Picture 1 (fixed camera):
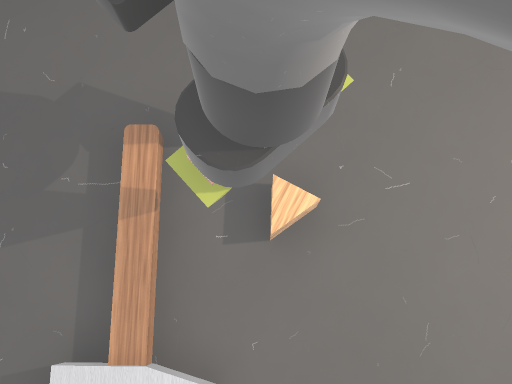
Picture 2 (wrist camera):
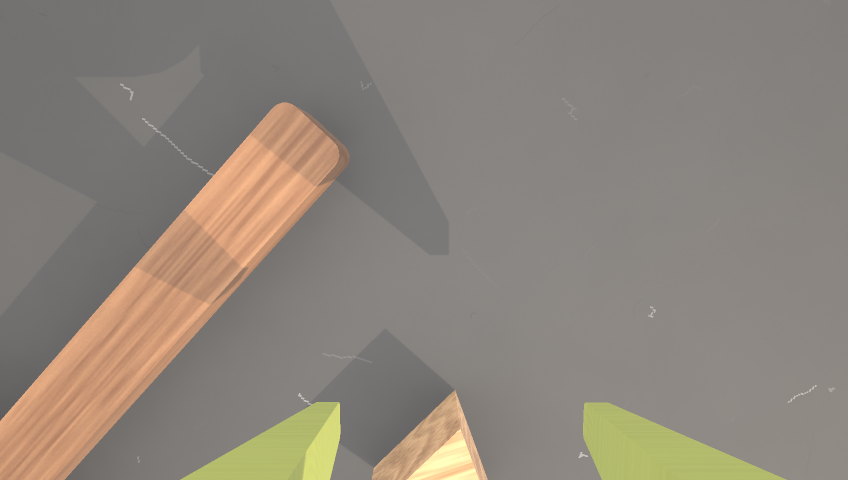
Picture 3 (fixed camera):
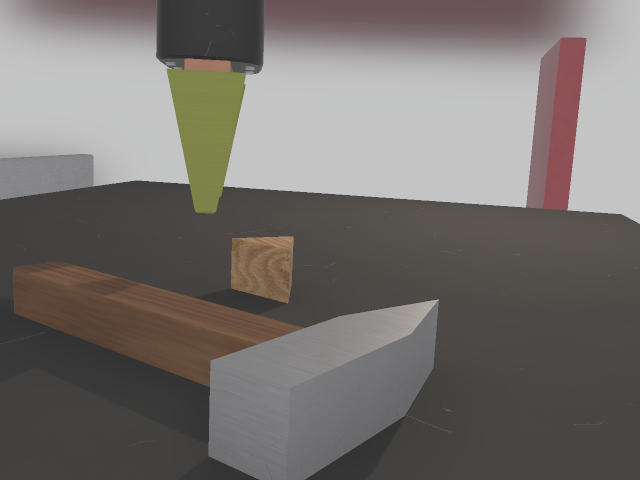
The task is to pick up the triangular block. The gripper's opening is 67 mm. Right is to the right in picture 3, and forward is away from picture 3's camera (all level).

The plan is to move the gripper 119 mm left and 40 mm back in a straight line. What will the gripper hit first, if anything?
Nothing
